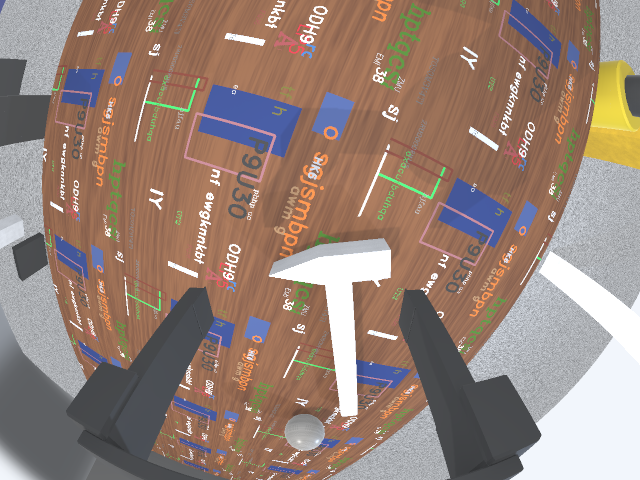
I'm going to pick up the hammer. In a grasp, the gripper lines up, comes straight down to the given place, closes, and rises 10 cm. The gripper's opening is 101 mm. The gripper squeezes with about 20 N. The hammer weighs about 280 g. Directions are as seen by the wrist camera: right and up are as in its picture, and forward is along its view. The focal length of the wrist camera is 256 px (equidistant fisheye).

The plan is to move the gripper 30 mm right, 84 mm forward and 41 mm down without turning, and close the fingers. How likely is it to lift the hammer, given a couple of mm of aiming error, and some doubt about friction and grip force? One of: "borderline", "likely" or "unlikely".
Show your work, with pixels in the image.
Open fingertips: [286, 328] and [401, 326]
Their height above the table: 7 mm
Way in: clear.
The fingers overlap it by 10 mm from their tips.
Width at the pads: 22 mm
Once gripped, the pads press on it head-on.
Weight: about 280 g
Center of mass: [341, 279], 52 mm horizontally from the middle of where it's gripped
The pads can hold that.
Answer: likely

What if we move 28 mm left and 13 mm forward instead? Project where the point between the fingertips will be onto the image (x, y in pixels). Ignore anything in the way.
[255, 300]

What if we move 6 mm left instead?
[291, 308]

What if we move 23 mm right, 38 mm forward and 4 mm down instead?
[342, 298]

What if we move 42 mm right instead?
[384, 307]
